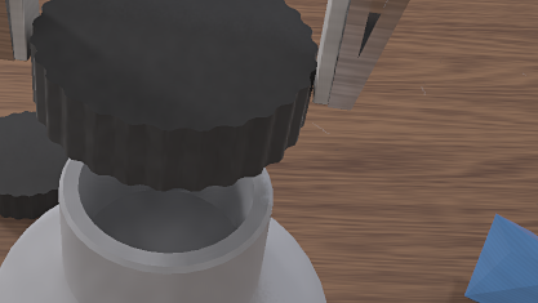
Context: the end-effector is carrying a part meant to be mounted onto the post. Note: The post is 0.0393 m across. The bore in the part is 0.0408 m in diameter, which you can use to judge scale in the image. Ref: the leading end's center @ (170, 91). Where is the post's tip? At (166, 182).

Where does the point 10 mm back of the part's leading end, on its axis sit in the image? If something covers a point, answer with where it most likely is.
(174, 43)

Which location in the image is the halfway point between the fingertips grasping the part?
(170, 70)

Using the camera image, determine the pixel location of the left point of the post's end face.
(64, 176)

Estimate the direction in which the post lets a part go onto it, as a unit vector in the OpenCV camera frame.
[-0.04, 0.81, 0.58]

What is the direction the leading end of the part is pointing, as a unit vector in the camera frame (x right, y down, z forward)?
[-0.07, 0.81, 0.59]

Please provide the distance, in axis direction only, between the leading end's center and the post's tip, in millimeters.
20.2 mm

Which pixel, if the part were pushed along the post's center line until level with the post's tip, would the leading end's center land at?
(165, 176)

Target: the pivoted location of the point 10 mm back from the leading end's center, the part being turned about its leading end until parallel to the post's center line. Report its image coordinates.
(172, 43)

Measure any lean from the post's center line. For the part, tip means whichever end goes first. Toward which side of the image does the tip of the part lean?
Left

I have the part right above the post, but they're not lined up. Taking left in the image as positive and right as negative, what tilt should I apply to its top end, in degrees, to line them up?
2°

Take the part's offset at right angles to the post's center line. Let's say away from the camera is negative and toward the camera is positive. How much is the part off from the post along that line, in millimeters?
-1.7 mm

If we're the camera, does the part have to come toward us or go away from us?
toward us

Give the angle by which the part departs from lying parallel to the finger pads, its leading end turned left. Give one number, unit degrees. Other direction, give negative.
2

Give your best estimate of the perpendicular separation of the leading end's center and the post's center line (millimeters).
1.7 mm
